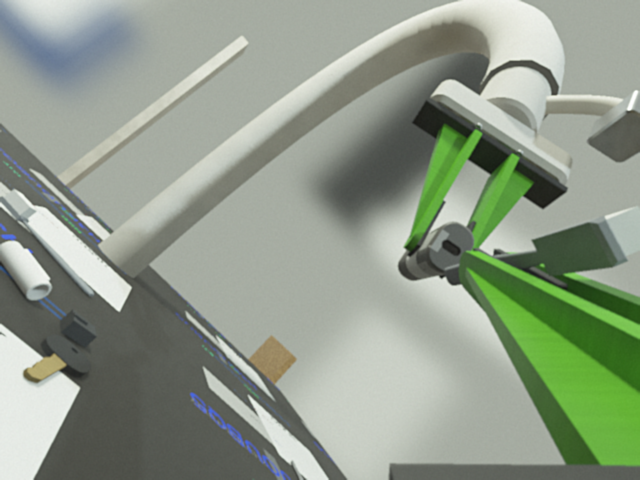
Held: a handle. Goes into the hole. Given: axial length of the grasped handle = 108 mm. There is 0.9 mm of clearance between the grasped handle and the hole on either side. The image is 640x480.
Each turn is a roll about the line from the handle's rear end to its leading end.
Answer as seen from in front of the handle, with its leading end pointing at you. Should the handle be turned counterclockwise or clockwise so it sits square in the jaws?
Counterclockwise
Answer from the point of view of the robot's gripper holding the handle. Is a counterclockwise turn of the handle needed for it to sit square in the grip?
No
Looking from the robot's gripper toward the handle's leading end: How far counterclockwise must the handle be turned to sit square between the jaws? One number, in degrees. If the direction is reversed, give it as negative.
-23
